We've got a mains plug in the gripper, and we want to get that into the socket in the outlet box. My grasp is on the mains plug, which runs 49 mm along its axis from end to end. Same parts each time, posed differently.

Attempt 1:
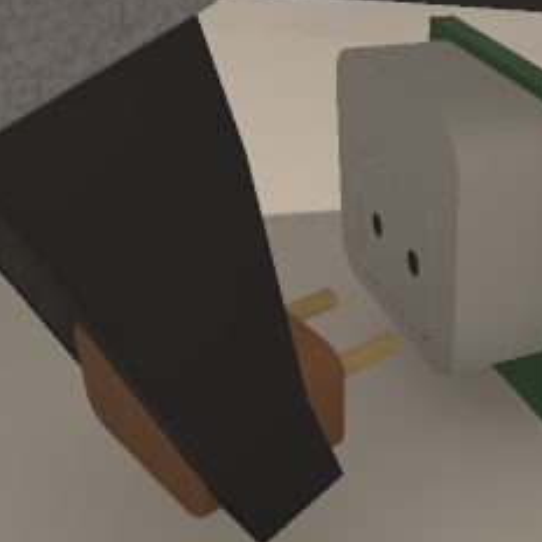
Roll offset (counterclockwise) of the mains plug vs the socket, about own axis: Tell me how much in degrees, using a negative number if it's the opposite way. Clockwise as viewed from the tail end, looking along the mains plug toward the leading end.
-5
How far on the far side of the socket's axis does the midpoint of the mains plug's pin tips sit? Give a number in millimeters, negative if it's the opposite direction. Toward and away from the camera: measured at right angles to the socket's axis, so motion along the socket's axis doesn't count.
-9.5
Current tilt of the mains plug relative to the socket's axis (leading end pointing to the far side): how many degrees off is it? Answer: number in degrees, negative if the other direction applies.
14
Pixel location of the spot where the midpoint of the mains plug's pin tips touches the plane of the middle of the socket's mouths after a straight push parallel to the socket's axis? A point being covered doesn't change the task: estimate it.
(424, 304)

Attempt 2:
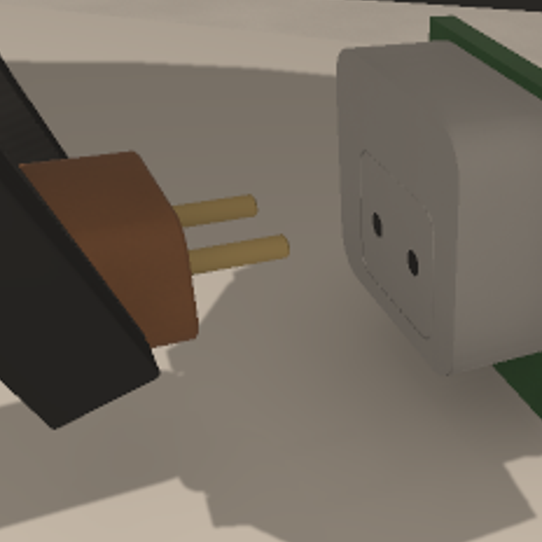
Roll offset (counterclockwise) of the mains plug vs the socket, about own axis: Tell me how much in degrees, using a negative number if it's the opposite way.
1
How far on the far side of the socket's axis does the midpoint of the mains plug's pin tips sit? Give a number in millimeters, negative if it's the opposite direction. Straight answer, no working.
-12.7
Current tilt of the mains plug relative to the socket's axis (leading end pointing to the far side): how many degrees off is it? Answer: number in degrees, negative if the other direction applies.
0
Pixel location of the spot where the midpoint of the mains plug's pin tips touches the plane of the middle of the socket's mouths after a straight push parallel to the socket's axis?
(409, 201)

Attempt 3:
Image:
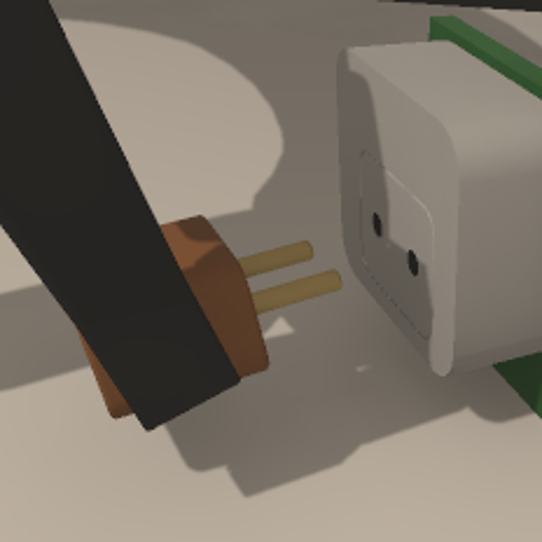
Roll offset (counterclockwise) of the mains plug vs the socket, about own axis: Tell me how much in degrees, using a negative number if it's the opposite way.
8
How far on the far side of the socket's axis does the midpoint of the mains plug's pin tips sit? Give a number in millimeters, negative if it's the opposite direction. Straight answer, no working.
2.5
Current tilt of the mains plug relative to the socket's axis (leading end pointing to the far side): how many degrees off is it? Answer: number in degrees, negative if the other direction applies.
-4
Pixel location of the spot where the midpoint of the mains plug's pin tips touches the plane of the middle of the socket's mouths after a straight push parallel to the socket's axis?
(392, 250)

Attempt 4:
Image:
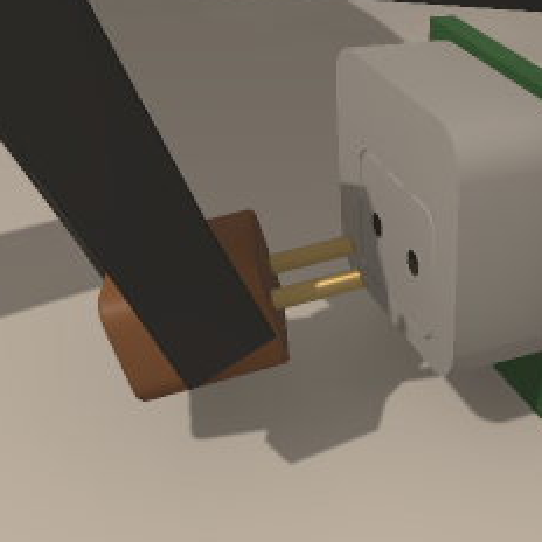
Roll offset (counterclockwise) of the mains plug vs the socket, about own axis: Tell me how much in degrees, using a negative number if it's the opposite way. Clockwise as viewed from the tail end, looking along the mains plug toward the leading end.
8
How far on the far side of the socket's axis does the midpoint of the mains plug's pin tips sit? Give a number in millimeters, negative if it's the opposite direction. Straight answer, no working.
2.9
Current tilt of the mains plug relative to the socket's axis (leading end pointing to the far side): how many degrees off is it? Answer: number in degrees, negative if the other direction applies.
-19
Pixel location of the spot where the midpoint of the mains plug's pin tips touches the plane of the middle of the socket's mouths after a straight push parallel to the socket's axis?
(391, 253)

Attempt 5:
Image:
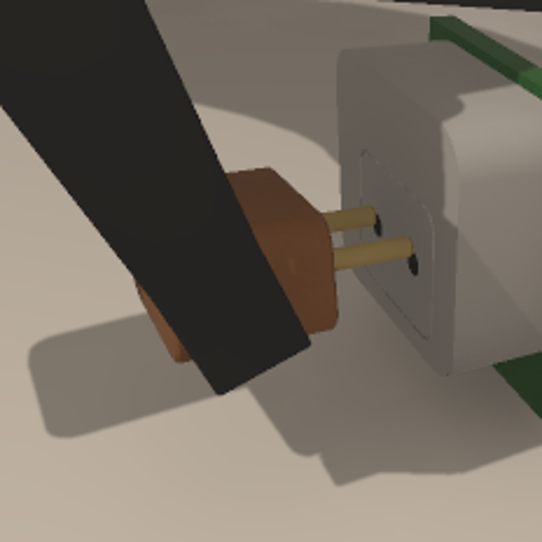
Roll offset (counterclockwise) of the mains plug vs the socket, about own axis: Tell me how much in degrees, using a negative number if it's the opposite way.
5
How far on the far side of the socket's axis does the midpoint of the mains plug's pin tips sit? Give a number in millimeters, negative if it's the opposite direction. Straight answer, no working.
-7.0
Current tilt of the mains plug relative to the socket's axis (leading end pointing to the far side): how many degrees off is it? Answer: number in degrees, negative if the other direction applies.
0
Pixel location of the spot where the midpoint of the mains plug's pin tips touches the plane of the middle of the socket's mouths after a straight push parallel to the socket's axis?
(403, 227)

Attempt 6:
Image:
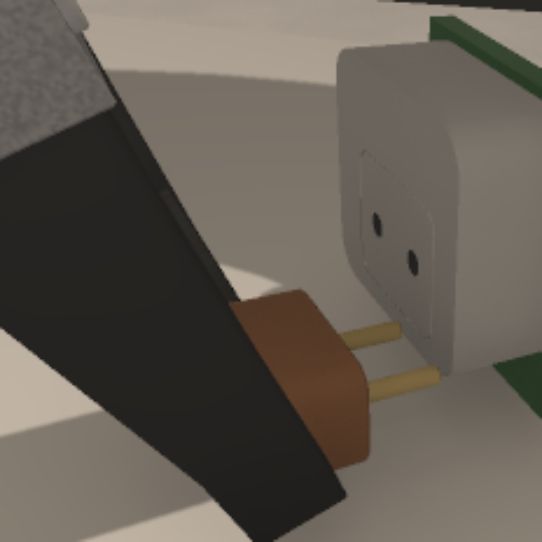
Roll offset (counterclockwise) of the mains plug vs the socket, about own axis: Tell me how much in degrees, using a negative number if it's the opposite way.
0
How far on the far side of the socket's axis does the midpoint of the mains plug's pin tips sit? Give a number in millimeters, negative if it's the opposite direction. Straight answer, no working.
-3.3
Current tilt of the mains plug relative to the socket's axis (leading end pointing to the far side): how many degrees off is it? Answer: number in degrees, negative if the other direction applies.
1
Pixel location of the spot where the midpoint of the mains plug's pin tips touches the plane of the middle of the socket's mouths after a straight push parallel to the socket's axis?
(424, 349)

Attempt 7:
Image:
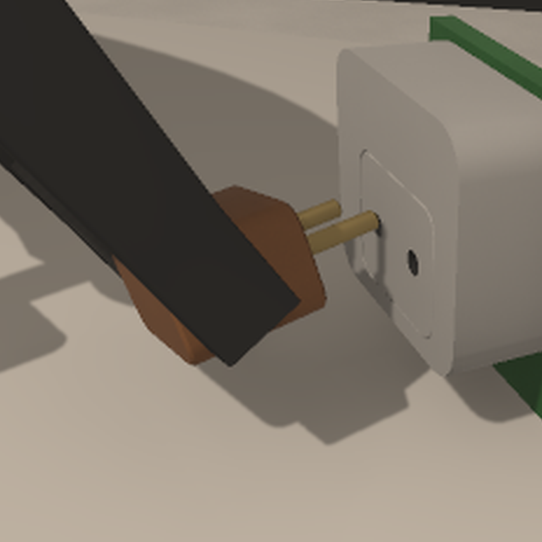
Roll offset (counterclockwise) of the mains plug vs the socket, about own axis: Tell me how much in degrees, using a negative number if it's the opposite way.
15
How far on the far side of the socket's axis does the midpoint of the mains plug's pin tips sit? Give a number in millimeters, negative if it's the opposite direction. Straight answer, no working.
13.1
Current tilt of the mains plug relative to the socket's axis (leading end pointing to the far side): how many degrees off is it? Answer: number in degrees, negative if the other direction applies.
2
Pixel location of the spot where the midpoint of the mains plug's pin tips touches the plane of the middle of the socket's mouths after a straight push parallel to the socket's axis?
(367, 210)

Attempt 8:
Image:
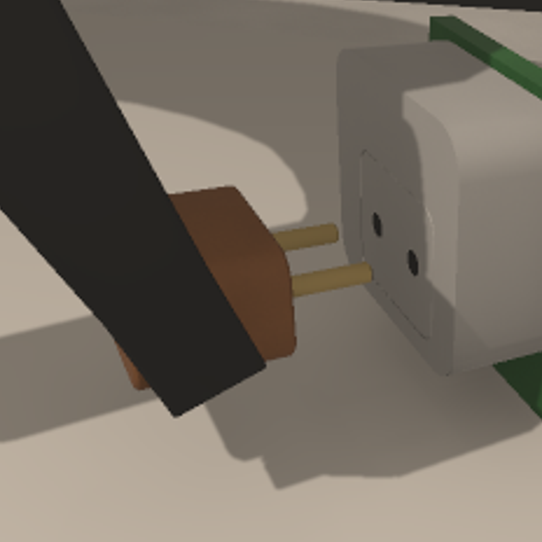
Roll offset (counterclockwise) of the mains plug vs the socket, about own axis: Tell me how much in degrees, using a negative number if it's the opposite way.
0
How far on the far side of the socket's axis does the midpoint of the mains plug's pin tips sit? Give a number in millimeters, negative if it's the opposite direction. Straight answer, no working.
0.0
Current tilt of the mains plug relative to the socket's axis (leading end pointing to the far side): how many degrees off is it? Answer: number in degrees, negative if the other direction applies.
0
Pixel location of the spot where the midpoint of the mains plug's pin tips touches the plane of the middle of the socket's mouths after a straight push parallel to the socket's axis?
(394, 243)
